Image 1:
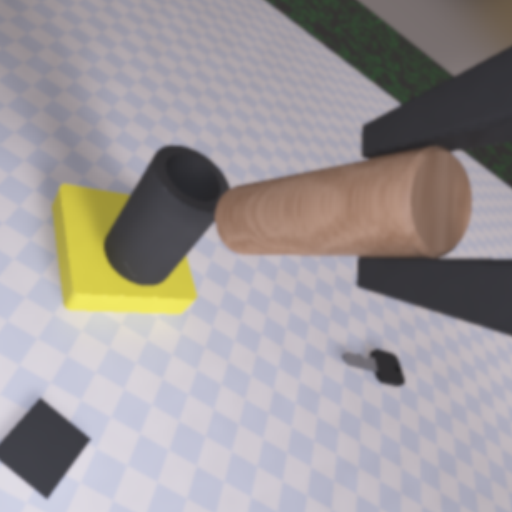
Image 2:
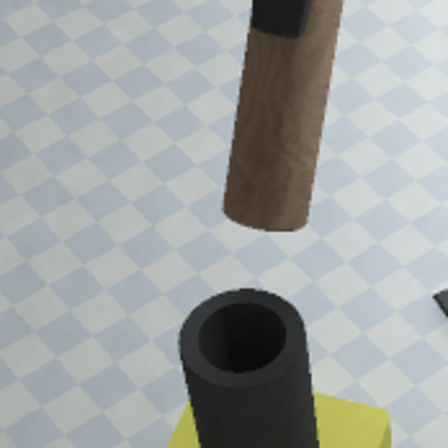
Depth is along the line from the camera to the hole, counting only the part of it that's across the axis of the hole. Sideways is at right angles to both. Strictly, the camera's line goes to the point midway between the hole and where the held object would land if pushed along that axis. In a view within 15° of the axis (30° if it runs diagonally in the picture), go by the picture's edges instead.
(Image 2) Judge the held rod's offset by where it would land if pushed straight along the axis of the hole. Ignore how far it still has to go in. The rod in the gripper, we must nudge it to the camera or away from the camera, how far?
To the camera, 25 mm.

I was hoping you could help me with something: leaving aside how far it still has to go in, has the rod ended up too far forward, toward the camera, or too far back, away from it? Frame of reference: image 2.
back

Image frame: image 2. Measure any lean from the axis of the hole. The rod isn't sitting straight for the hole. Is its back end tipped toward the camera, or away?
Away

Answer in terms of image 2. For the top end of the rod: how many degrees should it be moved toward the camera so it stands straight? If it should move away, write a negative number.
+31°

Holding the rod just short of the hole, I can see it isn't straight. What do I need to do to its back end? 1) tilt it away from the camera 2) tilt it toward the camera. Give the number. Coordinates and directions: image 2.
2

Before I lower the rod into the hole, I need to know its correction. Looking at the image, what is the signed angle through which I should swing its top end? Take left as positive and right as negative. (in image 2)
16°

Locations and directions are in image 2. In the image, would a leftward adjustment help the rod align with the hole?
Yes
